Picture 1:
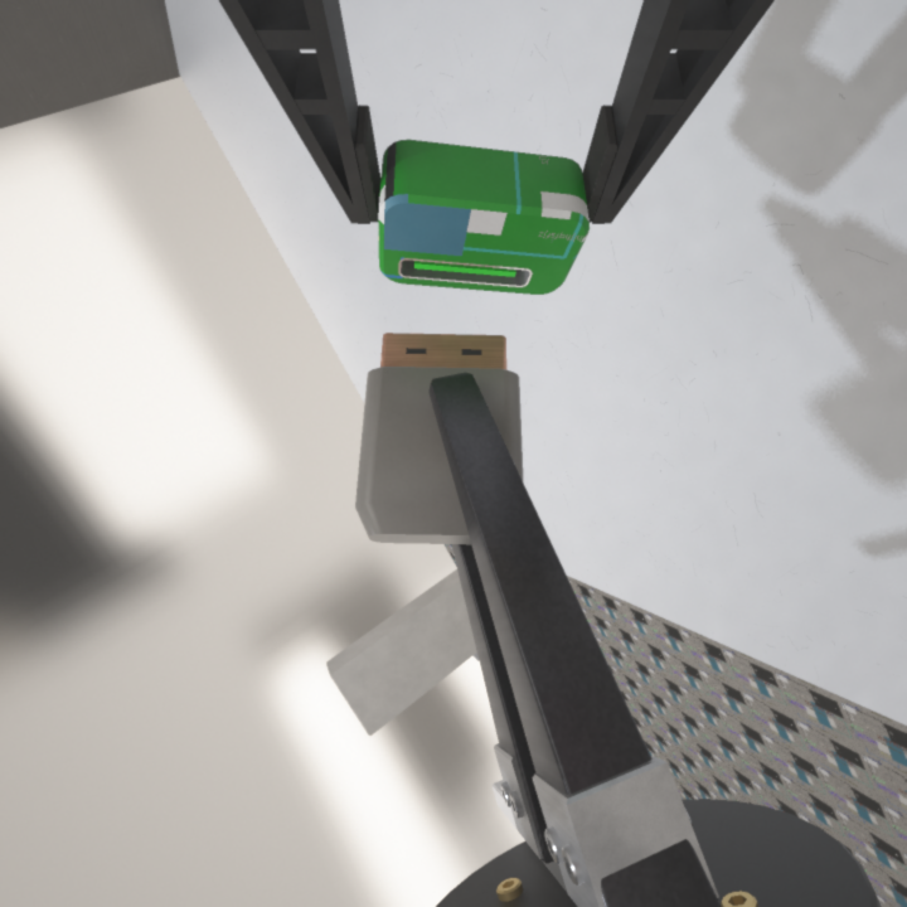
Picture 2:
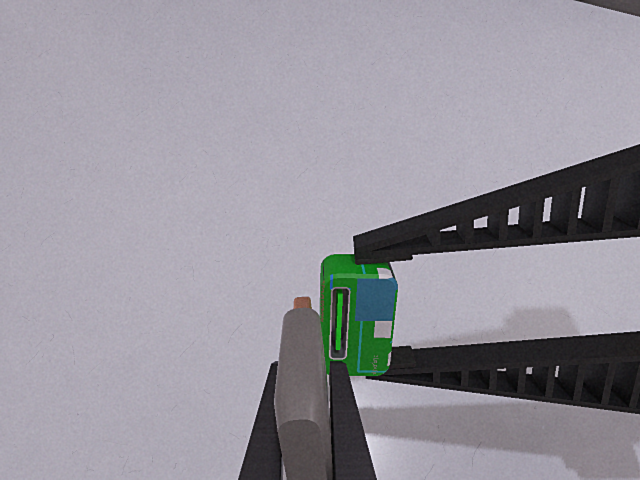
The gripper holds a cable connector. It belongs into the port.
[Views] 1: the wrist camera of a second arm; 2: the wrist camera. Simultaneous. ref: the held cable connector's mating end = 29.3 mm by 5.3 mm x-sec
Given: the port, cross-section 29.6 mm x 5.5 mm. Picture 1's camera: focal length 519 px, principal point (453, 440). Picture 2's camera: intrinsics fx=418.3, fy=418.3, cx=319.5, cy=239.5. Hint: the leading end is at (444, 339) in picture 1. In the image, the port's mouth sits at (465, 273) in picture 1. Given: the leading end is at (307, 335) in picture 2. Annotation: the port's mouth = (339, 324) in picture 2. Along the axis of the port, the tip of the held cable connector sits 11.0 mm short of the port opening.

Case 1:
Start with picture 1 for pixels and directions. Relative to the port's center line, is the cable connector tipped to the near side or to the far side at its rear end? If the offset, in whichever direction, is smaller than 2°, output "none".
none

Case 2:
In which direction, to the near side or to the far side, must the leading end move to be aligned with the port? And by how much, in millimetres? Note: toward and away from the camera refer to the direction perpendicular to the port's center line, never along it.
11 mm to the near side

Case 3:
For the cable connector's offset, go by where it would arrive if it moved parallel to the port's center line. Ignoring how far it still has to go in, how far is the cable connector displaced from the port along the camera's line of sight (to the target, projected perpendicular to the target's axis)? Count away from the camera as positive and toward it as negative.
+11 mm

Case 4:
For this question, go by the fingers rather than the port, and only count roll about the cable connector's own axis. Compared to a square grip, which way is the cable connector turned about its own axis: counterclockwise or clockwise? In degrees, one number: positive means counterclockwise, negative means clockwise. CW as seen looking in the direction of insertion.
+7

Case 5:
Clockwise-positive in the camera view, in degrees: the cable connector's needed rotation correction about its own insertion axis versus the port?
7°

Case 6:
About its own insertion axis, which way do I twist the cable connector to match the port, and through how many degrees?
Clockwise, through 7 degrees.

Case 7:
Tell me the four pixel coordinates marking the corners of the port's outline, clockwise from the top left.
(401, 259), (531, 270), (525, 286), (400, 275)

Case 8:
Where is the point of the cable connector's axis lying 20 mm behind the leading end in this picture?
(442, 414)

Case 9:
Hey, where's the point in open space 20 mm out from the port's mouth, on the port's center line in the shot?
(466, 348)

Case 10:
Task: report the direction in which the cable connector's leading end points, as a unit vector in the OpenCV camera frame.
[0.01, -0.92, 0.39]

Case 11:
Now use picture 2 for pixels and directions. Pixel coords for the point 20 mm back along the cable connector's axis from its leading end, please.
(306, 378)

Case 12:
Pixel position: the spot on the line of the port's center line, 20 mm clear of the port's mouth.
(342, 363)

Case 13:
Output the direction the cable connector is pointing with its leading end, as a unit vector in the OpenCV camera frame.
[-0.02, -0.39, 0.92]

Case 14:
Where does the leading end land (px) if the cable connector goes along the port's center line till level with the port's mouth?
(307, 315)

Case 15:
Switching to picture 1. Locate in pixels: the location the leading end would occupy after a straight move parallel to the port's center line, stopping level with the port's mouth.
(444, 301)
